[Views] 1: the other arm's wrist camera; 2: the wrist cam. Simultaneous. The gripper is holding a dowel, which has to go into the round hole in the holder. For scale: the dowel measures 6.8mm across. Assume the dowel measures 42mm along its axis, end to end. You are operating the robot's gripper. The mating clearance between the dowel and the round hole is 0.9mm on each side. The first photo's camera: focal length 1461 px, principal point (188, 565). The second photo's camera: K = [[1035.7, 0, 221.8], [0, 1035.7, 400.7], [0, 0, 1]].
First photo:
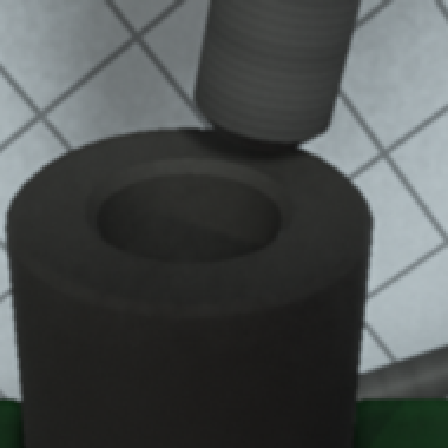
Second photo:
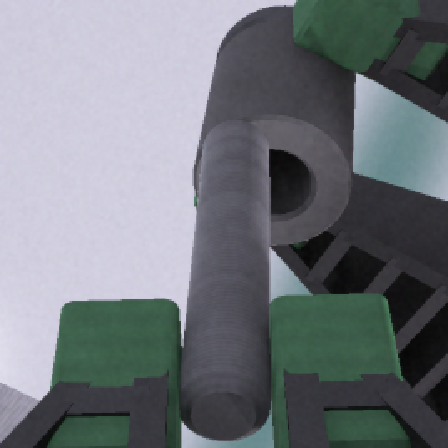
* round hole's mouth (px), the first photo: (189, 208)
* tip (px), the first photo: (258, 128)
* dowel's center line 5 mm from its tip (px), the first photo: (279, 27)
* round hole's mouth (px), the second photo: (271, 185)
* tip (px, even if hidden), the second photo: (236, 146)
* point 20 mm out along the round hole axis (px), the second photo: (255, 316)
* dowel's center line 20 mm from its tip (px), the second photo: (231, 251)
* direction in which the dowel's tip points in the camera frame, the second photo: [0.03, -0.65, 0.76]
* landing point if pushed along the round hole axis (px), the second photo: (237, 139)
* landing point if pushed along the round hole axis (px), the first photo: (257, 149)
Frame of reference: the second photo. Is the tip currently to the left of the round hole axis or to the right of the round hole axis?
left
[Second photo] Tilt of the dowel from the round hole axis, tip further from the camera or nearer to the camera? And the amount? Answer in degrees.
further, 9 deg
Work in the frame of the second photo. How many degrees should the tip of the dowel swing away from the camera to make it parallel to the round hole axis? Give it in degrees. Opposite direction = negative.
-9
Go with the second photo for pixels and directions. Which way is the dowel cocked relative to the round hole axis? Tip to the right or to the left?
left
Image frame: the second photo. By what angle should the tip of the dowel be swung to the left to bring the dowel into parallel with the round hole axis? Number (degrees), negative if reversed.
-3
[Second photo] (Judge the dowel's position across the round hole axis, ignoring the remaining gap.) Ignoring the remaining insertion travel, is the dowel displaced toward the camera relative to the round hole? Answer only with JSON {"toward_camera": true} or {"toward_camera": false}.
{"toward_camera": true}
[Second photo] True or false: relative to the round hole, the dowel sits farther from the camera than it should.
False
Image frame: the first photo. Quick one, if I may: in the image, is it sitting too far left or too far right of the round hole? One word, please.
right
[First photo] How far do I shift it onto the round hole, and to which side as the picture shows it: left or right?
3.2 mm to the left
